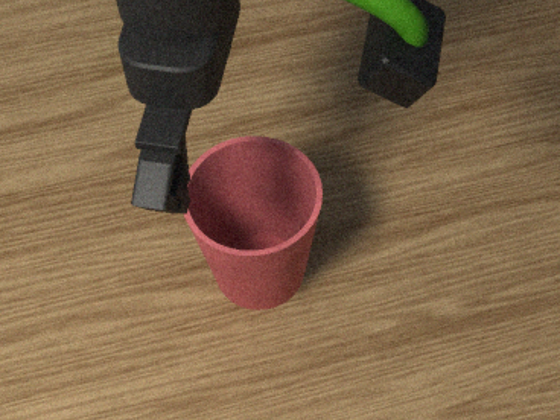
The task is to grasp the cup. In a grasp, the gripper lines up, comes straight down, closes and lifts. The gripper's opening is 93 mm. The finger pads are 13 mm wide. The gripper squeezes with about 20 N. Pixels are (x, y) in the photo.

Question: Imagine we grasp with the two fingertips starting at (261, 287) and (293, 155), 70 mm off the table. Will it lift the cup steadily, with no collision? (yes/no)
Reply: yes
